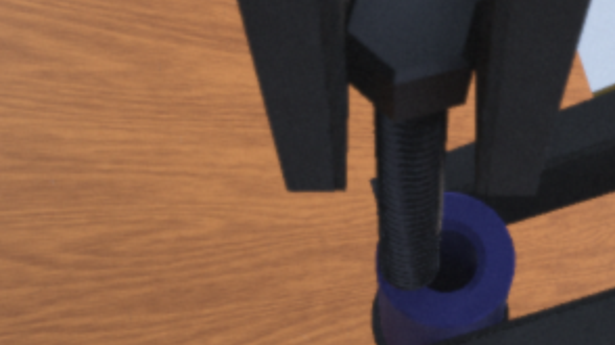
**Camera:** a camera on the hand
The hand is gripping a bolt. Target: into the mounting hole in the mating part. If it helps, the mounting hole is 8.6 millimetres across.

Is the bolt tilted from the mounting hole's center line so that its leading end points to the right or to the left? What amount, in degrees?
0°
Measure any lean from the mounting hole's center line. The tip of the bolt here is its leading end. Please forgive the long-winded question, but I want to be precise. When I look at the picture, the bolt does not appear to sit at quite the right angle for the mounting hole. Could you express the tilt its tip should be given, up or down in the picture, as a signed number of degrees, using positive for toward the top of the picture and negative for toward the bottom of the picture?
+10°
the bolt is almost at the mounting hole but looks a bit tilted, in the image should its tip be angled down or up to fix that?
its tip should be angled up.
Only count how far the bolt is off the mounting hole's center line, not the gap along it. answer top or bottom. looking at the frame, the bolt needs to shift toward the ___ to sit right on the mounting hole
top
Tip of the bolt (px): [409, 264]
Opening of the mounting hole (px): [445, 258]
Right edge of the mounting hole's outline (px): [478, 259]
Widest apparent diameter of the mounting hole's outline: 66 px
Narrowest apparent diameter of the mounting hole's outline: 63 px
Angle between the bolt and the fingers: 0°
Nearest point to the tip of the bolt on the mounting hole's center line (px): [445, 254]
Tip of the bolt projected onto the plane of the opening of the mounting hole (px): [409, 268]
